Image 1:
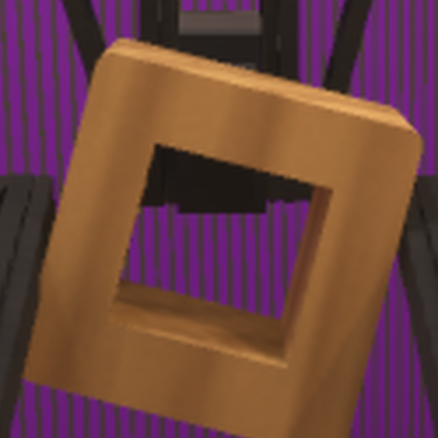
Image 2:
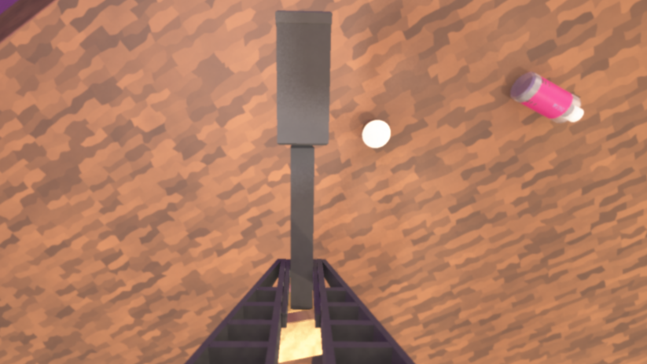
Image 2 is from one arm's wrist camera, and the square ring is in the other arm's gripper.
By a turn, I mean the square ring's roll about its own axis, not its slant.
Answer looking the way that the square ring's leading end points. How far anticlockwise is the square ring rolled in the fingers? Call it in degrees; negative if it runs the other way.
-14.3
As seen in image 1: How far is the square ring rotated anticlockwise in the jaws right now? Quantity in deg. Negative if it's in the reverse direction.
-14.3
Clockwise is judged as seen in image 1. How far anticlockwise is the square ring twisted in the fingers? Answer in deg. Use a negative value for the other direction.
-14.3
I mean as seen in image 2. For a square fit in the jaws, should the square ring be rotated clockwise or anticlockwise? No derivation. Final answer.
clockwise
